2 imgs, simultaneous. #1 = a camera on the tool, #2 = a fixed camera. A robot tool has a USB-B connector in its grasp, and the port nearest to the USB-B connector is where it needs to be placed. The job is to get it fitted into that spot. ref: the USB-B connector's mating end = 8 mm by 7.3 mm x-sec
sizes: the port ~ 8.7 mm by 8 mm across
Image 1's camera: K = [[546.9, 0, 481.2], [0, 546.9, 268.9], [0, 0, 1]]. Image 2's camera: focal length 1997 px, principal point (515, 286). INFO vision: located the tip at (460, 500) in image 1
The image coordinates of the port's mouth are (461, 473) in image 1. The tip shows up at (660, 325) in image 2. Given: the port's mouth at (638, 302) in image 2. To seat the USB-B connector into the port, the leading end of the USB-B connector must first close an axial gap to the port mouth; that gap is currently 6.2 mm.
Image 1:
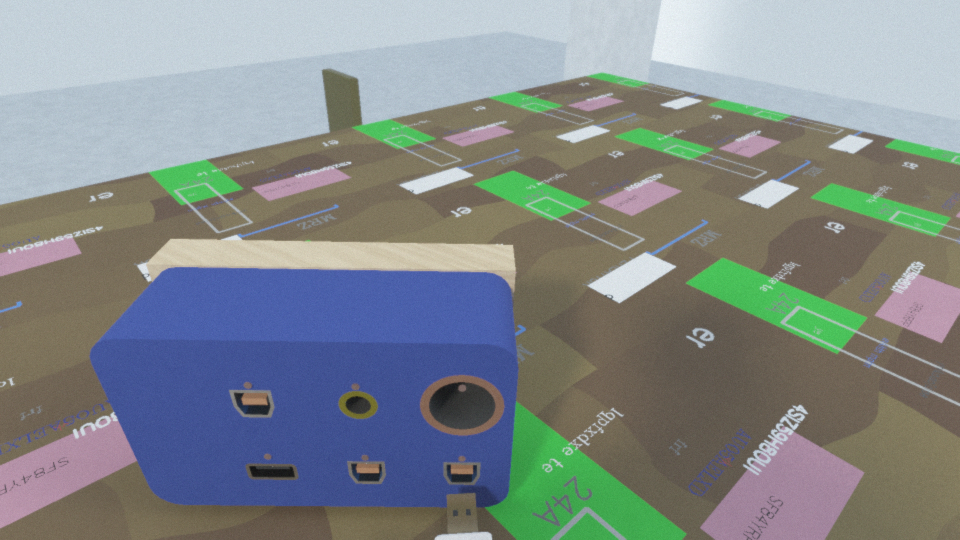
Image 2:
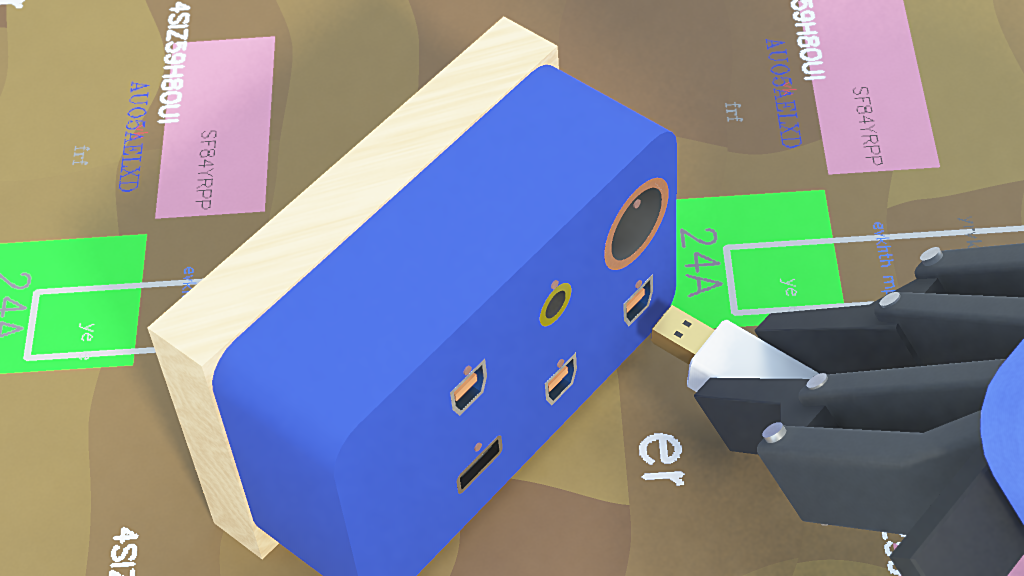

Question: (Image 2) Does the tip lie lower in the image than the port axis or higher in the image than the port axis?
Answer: Lower
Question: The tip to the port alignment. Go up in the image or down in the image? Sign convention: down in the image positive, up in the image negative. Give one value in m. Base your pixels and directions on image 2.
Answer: -0.002
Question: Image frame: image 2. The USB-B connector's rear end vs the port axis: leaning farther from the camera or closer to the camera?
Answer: Farther
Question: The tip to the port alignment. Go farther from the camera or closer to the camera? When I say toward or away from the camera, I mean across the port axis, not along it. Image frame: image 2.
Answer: Closer
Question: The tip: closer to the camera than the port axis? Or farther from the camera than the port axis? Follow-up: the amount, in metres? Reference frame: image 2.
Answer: Farther, 0.003 m
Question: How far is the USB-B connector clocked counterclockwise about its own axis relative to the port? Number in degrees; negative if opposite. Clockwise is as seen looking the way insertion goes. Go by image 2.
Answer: 0
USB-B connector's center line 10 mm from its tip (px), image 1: (462, 534)
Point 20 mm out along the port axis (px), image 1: (459, 539)
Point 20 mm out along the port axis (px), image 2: (710, 346)
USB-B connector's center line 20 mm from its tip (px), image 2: (735, 370)
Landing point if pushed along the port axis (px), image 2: (638, 312)
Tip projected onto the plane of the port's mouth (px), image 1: (461, 481)
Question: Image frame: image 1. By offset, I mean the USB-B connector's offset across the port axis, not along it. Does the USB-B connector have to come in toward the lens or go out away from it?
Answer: in
